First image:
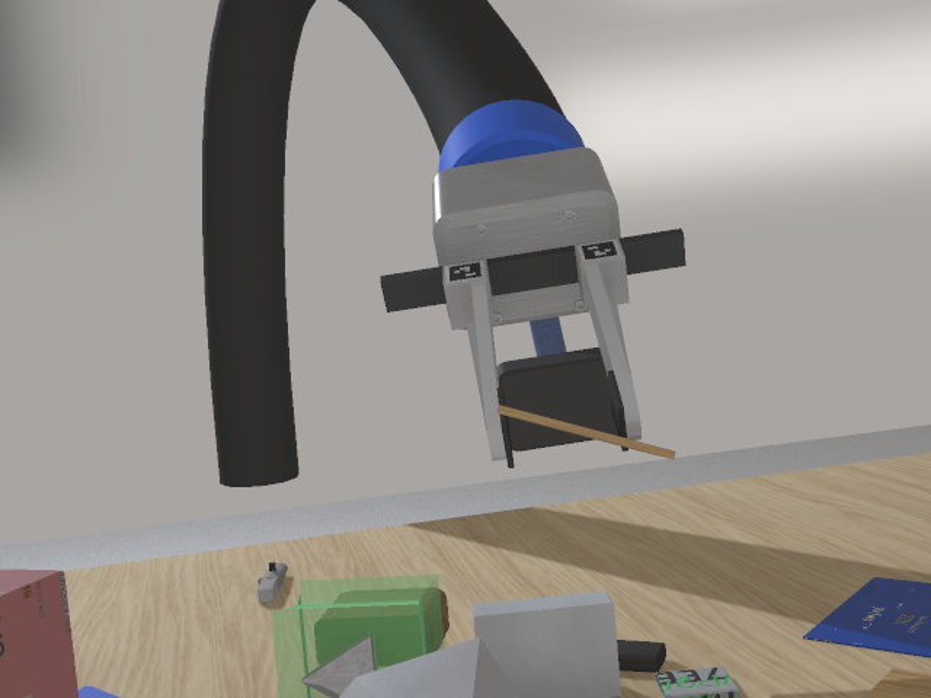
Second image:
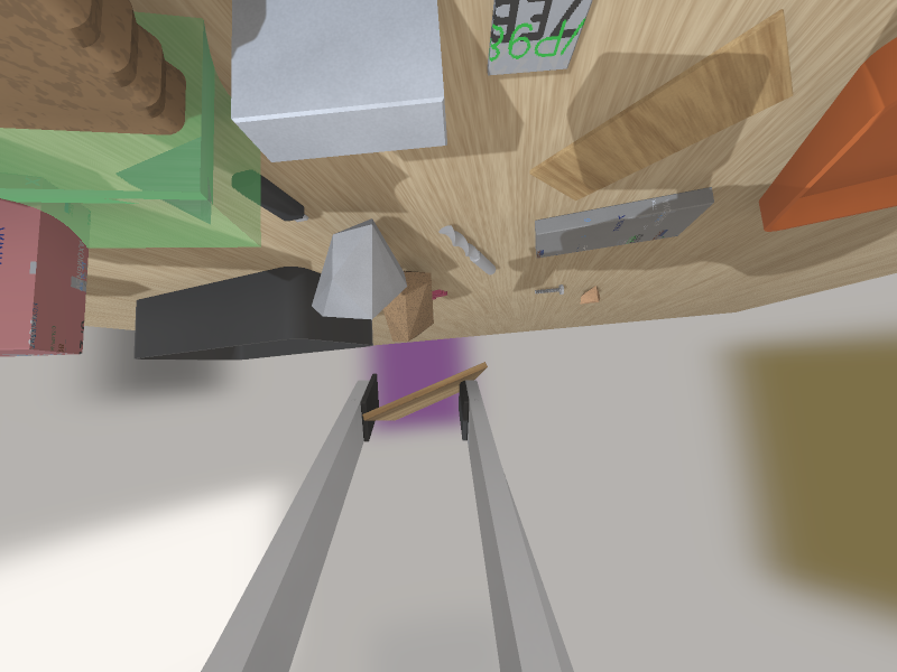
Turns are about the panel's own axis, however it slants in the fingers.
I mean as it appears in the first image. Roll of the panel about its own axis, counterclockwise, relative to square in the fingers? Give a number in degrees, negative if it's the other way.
-23
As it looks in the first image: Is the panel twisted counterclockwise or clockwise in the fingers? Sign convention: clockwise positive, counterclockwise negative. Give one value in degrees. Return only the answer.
23
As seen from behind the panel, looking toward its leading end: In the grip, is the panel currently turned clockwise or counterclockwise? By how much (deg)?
counterclockwise, 23°
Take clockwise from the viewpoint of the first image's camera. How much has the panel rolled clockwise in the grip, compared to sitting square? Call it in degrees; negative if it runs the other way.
23
